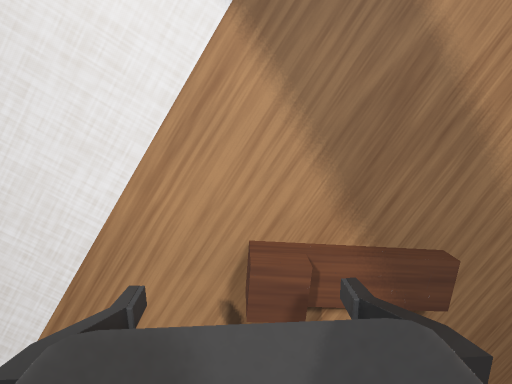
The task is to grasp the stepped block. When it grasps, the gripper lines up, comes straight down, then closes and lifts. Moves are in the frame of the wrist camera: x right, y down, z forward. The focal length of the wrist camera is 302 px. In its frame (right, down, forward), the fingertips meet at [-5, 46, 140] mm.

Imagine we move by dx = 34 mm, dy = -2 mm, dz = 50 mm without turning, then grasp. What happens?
It's held firmly, and lifts cleanly.

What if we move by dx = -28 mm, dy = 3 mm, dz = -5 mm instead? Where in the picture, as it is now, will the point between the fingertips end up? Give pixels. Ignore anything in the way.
[182, 301]

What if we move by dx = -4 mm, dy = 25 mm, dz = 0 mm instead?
[235, 346]

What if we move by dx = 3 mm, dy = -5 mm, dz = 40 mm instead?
[251, 260]

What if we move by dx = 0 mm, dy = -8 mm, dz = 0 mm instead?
[244, 275]
